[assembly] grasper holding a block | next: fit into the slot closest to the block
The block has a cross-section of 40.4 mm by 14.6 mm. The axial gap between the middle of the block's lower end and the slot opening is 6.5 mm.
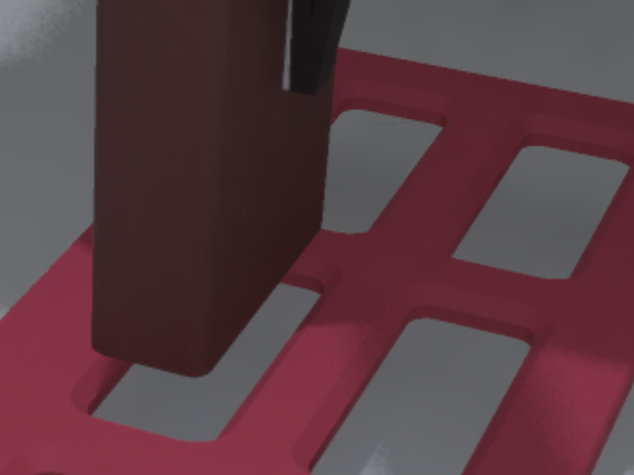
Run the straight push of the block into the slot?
Yes. It's lined up and straight, so guide it straight in.
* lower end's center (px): (211, 284)
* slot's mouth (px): (211, 331)
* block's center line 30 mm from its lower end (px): (224, 50)
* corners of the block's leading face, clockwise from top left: (217, 199), (326, 223), (204, 383), (84, 352)
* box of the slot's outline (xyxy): [79, 241, 332, 436]
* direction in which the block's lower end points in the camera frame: [0.00, 0.82, 0.57]
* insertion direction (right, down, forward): [0.00, 0.82, 0.57]
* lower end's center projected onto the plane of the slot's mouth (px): (209, 331)
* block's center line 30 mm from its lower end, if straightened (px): (224, 50)
